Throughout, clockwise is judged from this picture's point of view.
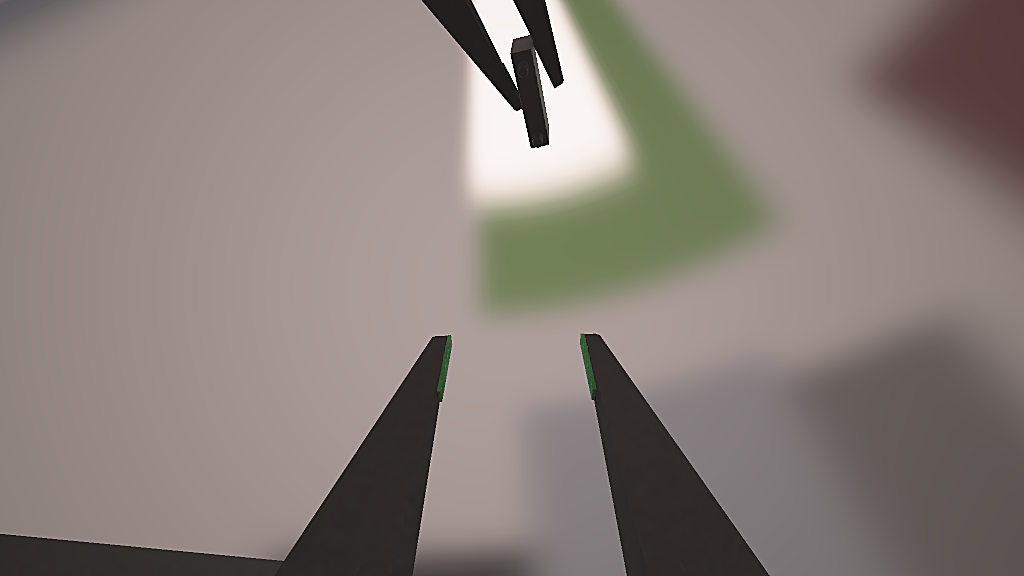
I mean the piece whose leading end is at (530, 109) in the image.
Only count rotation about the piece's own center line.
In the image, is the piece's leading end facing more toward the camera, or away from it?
Toward

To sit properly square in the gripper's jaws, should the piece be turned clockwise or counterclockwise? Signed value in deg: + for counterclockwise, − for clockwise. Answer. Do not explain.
+19
